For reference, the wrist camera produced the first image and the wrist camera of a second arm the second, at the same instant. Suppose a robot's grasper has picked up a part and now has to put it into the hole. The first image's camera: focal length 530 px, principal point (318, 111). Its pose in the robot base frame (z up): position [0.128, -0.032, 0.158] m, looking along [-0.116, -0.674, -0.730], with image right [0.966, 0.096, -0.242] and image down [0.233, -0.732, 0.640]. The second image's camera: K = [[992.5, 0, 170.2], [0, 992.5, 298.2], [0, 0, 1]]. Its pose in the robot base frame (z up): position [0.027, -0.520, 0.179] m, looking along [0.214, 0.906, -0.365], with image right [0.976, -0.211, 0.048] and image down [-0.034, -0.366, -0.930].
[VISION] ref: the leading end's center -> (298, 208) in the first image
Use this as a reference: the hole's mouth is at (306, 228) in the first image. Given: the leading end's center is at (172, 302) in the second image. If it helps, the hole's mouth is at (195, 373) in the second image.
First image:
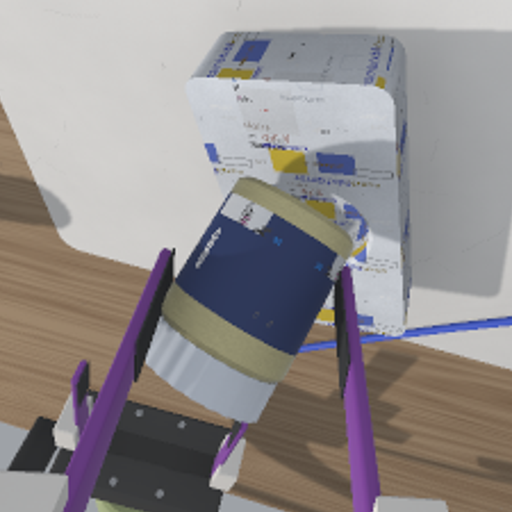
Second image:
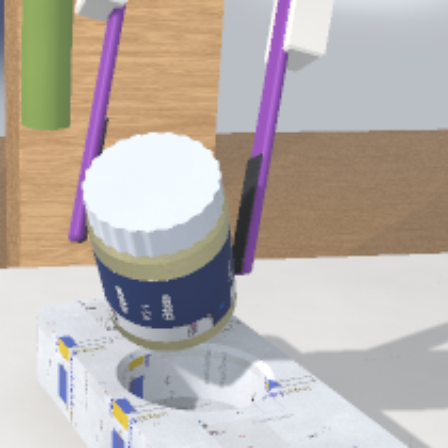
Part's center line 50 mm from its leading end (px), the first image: (221, 340)
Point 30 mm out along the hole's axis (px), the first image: (286, 292)
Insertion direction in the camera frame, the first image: [0.24, -0.64, 0.73]
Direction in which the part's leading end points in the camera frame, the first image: [0.50, -0.82, 0.29]
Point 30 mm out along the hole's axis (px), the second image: (200, 293)
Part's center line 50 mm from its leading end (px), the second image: (156, 209)
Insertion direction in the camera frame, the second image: [-0.05, 0.93, 0.36]
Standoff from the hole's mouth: 14.5 mm
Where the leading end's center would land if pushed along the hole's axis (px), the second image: (171, 337)
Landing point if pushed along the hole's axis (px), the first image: (308, 178)

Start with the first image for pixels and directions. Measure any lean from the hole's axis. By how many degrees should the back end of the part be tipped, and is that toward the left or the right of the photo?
11°, toward the right.

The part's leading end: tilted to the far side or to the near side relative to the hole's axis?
Near side

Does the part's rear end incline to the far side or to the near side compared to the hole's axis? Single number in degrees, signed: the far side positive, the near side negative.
+29

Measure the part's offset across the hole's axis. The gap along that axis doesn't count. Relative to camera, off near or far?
Near
